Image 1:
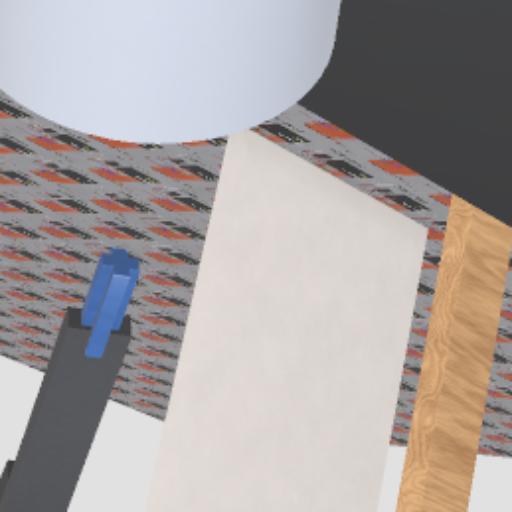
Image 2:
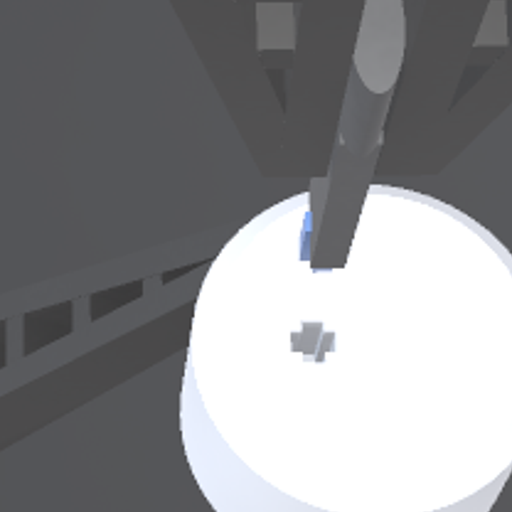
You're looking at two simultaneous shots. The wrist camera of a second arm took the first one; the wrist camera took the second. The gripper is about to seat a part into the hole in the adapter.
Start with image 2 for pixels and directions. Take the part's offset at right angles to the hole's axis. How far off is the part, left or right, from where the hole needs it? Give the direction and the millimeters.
1 mm left
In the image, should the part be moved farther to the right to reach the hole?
Yes
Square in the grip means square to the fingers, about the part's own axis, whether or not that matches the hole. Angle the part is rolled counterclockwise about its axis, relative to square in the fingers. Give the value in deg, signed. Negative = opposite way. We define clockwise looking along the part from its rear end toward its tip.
0.0
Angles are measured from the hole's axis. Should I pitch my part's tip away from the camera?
No.
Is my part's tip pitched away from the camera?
Yes.
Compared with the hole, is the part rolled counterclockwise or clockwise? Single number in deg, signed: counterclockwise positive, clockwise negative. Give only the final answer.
0.0
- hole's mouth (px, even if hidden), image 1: (145, 72)
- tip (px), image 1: (120, 261)
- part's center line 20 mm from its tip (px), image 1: (70, 404)
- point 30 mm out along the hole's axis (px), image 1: (128, 300)
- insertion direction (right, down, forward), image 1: [0.02, -0.78, -0.62]
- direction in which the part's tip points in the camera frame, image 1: [0.23, -0.80, -0.55]
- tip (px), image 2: (321, 251)
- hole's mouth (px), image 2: (313, 341)
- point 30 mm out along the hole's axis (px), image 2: (353, 198)
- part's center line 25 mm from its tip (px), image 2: (339, 177)
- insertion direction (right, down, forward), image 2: [-0.04, 0.42, 0.91]
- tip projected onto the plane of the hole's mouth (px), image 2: (294, 353)
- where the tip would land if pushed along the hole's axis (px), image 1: (133, 86)
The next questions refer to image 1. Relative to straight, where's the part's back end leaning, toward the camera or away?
It's leaning toward the camera.
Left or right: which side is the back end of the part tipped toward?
Left
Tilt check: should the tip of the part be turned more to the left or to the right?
left
